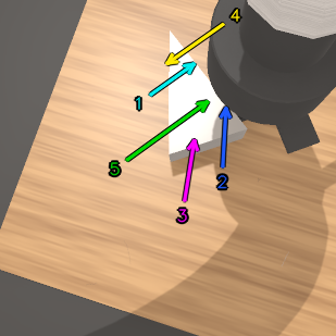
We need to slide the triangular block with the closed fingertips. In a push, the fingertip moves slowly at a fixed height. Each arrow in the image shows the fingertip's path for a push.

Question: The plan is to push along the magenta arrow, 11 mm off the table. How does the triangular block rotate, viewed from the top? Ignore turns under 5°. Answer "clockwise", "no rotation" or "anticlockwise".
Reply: no rotation
